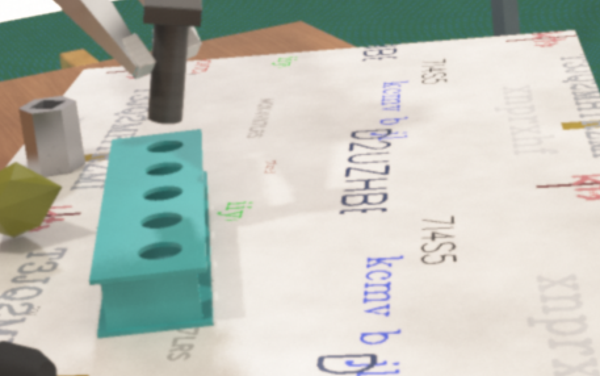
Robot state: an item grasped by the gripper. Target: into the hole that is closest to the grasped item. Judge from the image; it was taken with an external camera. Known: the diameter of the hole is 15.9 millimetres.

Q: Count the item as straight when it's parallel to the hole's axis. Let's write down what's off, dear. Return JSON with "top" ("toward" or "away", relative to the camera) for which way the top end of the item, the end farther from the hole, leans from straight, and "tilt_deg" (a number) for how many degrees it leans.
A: {"top": "toward", "tilt_deg": 3}

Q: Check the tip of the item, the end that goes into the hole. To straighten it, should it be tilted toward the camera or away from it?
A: Toward the camera

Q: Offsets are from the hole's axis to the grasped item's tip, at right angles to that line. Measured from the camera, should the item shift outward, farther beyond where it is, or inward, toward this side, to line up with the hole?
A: Inward

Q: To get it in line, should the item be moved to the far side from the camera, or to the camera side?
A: To the camera side, 3 mm.

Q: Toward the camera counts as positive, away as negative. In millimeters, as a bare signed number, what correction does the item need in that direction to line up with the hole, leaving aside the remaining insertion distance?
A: 3

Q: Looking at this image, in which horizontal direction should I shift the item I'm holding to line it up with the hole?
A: To the left.

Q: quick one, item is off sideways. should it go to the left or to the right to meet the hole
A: to the left

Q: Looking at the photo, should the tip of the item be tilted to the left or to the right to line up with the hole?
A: To the right.

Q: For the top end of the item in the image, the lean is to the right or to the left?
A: right
